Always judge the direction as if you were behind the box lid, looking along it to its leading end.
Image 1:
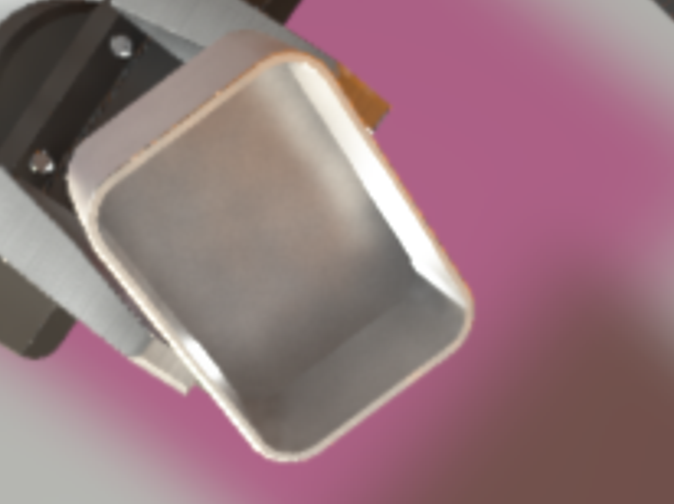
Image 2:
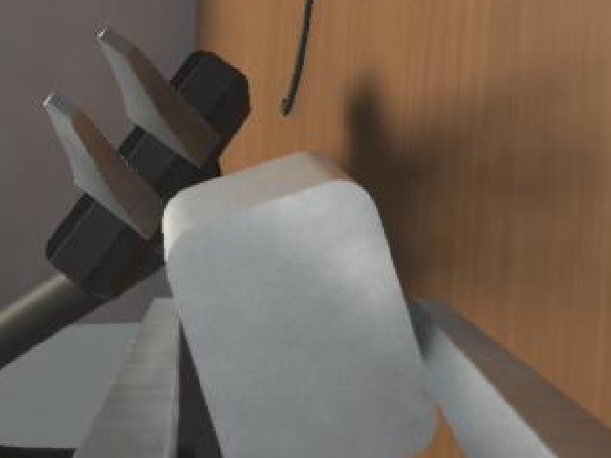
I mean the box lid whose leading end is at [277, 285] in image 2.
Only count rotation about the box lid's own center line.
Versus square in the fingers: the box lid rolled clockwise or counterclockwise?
Counterclockwise
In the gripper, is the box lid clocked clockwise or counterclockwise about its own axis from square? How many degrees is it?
Counterclockwise, 17°
